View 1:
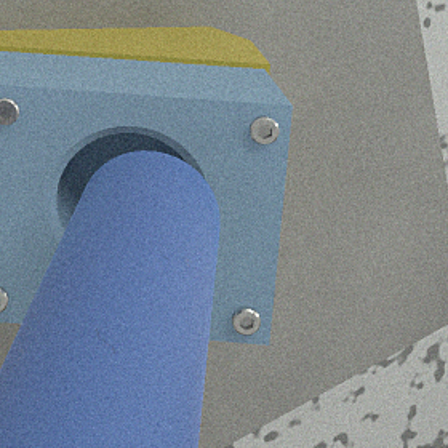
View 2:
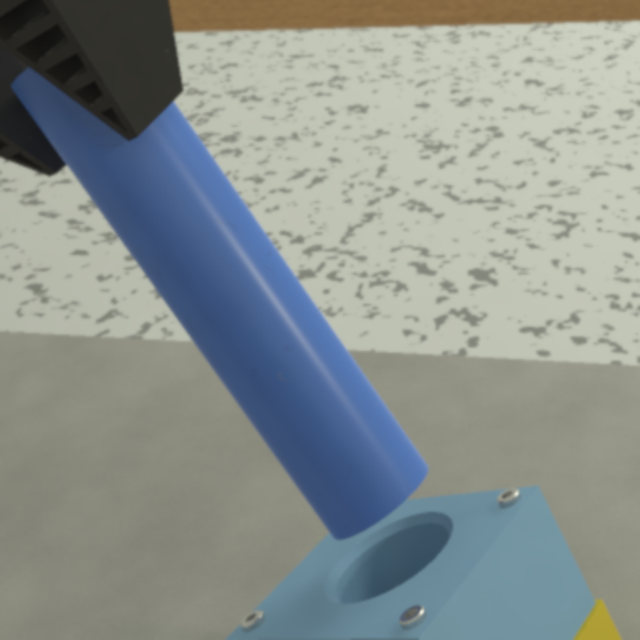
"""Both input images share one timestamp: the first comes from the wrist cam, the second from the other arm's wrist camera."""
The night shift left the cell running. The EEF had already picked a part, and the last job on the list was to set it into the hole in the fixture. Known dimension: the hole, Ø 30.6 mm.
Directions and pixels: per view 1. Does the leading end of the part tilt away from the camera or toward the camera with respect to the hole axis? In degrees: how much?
0 degrees
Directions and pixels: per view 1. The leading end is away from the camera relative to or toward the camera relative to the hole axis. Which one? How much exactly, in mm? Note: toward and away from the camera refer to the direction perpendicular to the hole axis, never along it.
toward, 1.9 mm
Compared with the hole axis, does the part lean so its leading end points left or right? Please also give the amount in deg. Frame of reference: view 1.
right, 9 degrees
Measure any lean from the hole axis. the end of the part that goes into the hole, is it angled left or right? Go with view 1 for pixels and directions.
right
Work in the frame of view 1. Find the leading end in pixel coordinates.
(149, 217)
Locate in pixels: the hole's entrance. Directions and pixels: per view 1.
(127, 205)
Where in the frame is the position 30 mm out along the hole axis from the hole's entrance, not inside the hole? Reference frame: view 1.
(134, 261)
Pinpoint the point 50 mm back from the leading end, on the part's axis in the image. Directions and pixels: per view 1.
(115, 339)
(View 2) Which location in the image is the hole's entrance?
(389, 555)
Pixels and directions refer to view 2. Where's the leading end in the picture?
(380, 500)
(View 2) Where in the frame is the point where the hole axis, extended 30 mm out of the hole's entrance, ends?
(334, 451)
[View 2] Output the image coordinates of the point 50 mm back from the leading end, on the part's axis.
(262, 332)
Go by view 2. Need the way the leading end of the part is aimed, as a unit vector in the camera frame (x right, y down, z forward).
[0.55, 0.83, 0.11]
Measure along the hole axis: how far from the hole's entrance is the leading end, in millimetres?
13.8 mm
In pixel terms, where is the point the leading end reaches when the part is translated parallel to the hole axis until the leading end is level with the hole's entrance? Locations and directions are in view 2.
(405, 548)
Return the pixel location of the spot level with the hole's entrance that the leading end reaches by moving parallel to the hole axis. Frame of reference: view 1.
(145, 194)
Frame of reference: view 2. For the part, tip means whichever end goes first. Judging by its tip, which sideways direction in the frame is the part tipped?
Right
